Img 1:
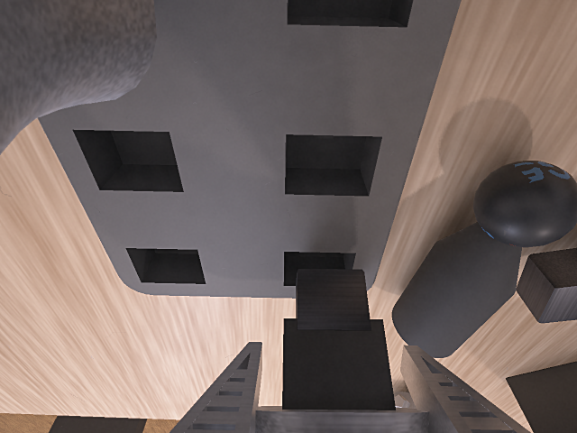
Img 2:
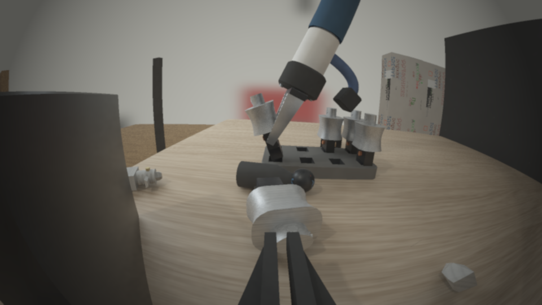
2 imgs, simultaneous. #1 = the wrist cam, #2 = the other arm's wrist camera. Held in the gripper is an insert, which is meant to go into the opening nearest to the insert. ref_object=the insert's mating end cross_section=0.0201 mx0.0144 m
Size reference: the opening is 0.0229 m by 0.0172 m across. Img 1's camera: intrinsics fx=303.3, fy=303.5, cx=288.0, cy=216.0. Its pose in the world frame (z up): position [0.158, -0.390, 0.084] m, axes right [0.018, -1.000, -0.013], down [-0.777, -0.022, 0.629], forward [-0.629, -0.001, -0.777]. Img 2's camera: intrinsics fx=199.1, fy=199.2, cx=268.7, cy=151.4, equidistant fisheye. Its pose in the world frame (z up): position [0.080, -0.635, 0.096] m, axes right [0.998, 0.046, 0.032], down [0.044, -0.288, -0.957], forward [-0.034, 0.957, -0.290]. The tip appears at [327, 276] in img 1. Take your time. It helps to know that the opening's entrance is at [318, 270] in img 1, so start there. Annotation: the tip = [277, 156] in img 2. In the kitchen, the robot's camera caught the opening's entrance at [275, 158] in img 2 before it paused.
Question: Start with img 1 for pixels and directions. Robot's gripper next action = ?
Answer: Swing the insert's rear end 3 deg to the right and 21 deg toward the viewer, pivoting on its tip. Shift the insert 0.0029 m to the left and 0.0018 m away from the viewer. Then push it straight in.
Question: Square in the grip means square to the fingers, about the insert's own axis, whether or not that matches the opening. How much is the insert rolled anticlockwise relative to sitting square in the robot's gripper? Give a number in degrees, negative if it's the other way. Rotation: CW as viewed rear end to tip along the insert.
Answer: 0
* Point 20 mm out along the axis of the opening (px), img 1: [322, 324]
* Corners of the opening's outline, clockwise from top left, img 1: [284, 251], [356, 253], [348, 287], [283, 285]
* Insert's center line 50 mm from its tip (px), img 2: [264, 117]
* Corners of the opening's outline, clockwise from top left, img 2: [269, 155], [282, 156], [282, 162], [268, 161]
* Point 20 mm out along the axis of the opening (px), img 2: [276, 143]
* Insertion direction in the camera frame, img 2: [-0.03, 0.96, 0.29]
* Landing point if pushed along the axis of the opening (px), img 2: [277, 159]
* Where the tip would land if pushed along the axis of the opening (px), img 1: [326, 265]
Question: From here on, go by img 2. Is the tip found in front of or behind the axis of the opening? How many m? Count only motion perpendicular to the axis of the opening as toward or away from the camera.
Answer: In front, 0.0026 m
